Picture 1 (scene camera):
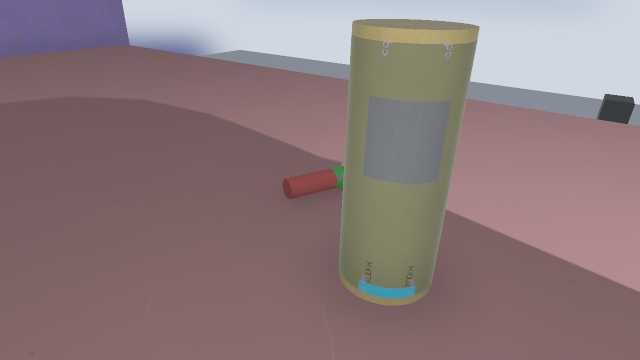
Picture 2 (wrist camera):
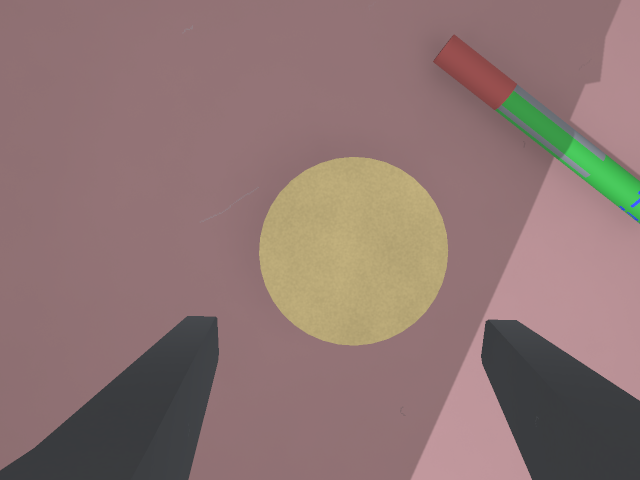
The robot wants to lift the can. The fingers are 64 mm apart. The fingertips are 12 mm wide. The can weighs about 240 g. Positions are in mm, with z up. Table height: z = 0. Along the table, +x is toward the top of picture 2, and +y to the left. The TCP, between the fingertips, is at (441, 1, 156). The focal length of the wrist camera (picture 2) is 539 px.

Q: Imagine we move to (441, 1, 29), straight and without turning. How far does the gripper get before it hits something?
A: All the way

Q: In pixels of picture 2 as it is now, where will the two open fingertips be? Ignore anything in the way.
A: (264, 270) and (398, 272)
